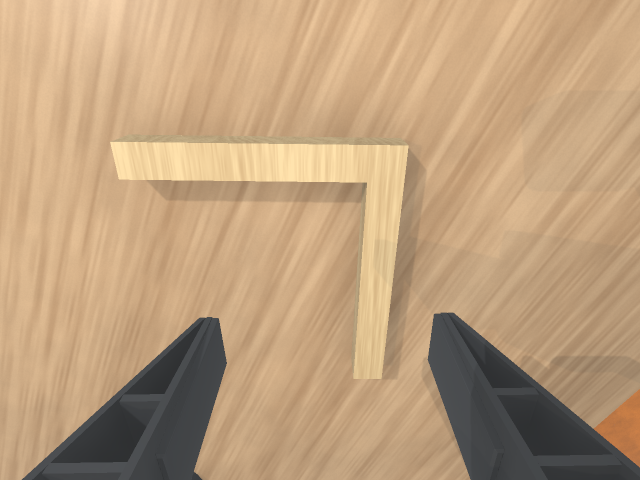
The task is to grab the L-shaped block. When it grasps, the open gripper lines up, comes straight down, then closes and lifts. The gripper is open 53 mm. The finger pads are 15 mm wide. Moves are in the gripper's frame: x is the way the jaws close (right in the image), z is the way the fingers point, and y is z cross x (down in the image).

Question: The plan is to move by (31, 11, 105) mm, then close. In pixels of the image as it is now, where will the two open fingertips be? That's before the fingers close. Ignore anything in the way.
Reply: (332, 219) and (433, 216)

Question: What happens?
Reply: It's held firmly, and lifts cleanly.

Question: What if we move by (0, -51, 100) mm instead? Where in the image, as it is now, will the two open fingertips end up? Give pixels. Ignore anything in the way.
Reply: (260, 95) and (381, 91)

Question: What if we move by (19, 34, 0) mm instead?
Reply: (302, 428) and (482, 425)

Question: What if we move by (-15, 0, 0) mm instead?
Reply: (163, 341) and (369, 337)

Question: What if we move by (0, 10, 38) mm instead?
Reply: (252, 290) and (398, 287)

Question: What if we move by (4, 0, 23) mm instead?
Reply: (252, 291) and (423, 287)

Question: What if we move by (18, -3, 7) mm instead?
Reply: (294, 311) and (491, 307)
